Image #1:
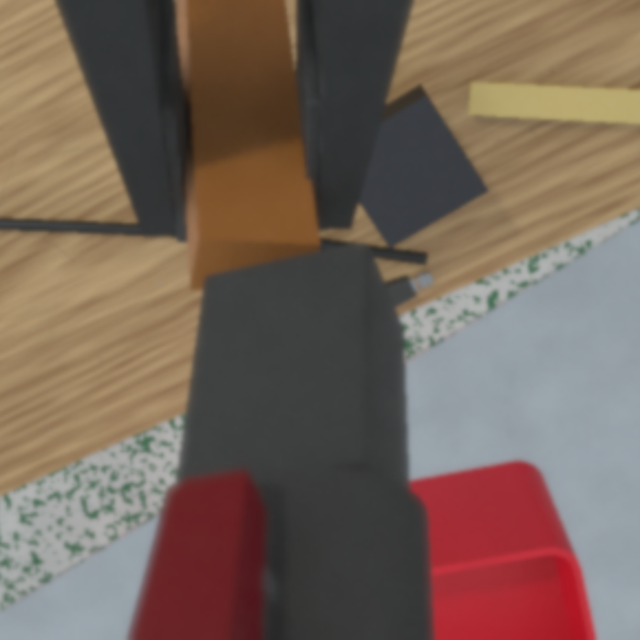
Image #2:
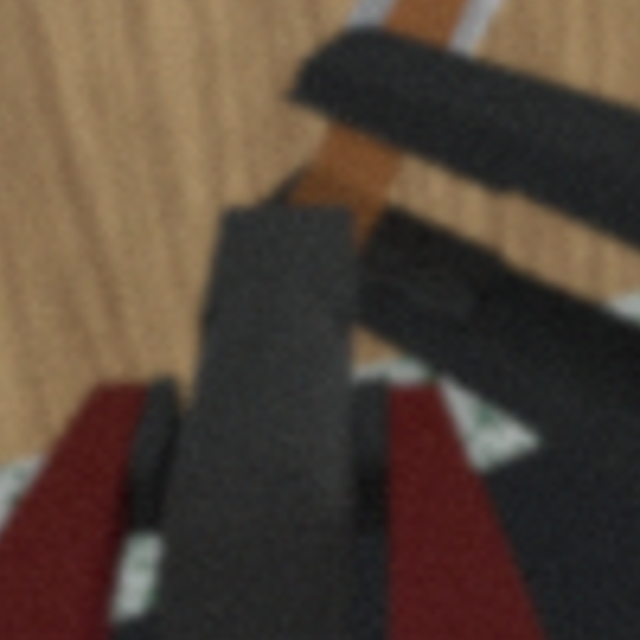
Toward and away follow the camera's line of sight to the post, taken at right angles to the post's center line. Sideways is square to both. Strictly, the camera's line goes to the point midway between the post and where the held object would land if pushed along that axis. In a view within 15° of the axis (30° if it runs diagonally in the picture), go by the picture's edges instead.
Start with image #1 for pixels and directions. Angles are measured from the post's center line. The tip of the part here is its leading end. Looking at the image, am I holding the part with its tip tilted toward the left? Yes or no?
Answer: No
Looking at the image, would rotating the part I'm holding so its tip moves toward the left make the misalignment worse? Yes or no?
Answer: No
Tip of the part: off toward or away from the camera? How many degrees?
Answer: Away, 8°
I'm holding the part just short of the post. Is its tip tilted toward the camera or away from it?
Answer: Away from the camera.
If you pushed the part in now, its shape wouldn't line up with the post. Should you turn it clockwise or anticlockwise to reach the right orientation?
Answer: Turn it clockwise.
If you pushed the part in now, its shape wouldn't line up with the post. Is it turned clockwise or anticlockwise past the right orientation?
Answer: It's turned anticlockwise past it.
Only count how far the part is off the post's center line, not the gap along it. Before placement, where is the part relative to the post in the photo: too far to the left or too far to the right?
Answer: It's too far to the right.
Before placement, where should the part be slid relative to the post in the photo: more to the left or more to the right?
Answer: It should be slid more to the left.
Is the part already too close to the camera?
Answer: No
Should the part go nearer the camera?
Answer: Yes
